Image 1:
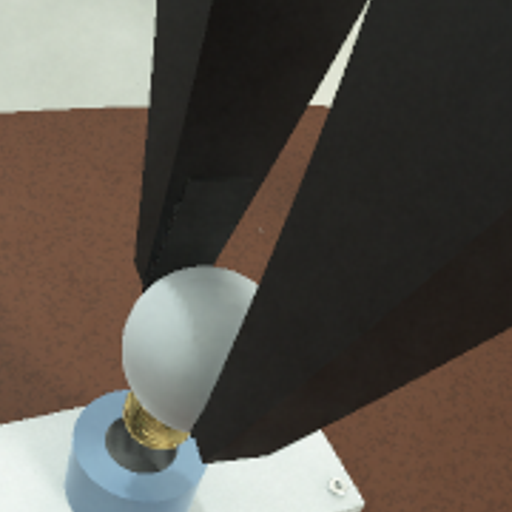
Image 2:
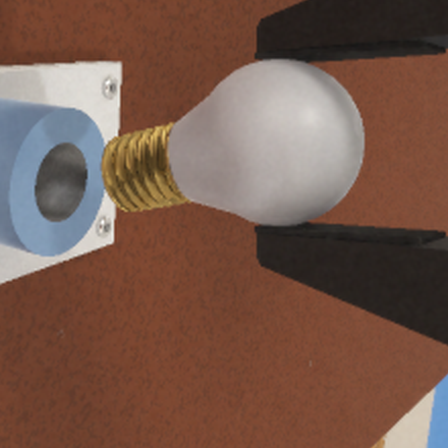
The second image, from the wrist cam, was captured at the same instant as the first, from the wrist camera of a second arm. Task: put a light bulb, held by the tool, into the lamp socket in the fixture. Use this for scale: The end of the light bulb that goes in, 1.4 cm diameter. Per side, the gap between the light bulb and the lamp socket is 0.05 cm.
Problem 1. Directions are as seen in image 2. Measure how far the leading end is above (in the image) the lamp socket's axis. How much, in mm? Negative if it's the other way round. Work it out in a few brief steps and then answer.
Leading end at (122, 174), lamp socket at (62, 182)
Gap along the axis ≈ 13.2 mm
Pushed straight in, it lands at (65, 163)
Its miss has a component of 19.2 px toward the top of the picture
Scale that way ≈ 5.4 px/mm
Offset = 19.2 / 5.4 = 3.6 mm
Final answer: 3.6
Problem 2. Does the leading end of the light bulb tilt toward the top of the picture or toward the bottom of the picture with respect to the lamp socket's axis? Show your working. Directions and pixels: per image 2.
Leading end at (122, 174)
30 mm back along its center line: (277, 142)
If it were straight, that would be at (277, 204)
The difference has a component of 60.8 px toward the top of the picture
At about 6.35 px/mm, that's 60.8 / 6.35 = 9.6 mm
Its back end leans asin(9.6 / 30) = 19° that way, so its leading end points toward the bottom of the picture
Final answer: down
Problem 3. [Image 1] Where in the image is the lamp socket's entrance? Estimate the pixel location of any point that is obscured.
(141, 443)
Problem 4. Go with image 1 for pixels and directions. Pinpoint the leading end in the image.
(157, 416)
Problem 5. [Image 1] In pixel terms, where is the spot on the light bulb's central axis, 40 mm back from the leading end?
(225, 323)
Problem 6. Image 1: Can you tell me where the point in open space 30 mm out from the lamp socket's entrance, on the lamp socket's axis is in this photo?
(170, 340)
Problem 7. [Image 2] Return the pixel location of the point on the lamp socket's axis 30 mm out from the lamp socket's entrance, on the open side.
(201, 211)
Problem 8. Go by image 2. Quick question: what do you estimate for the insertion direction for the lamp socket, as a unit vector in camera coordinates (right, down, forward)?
[-0.83, -0.14, 0.54]
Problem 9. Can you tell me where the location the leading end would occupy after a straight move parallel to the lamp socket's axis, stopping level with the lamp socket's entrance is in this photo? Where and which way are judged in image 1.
(145, 457)
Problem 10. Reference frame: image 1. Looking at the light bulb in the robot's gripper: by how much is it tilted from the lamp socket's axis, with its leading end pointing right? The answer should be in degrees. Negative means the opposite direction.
-8
